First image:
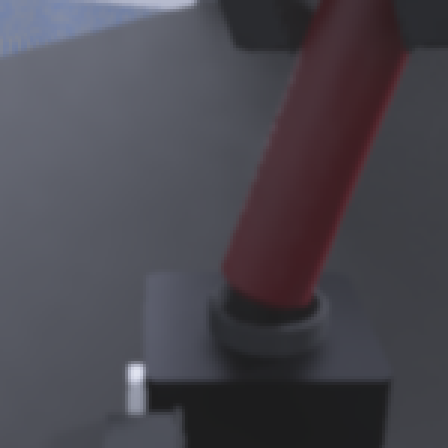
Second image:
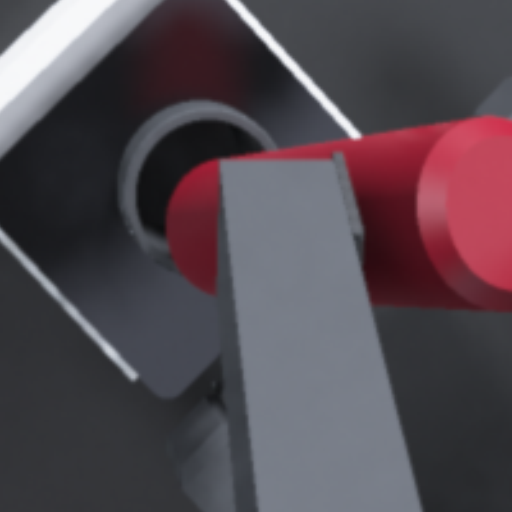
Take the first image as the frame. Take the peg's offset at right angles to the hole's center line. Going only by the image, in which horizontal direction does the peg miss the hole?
Leftward
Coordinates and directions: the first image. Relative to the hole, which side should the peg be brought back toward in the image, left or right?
Right
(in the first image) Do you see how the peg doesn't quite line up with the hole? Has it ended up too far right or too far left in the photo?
It's ended up too far left.
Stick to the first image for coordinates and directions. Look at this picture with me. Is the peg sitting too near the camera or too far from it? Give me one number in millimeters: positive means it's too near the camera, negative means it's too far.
+4 mm
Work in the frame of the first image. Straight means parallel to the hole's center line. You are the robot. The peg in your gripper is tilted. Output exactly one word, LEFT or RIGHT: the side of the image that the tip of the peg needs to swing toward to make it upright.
RIGHT
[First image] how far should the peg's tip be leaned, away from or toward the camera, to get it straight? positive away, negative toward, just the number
+6°
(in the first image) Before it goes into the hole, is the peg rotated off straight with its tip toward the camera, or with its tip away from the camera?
It's rotated with its tip toward the camera.
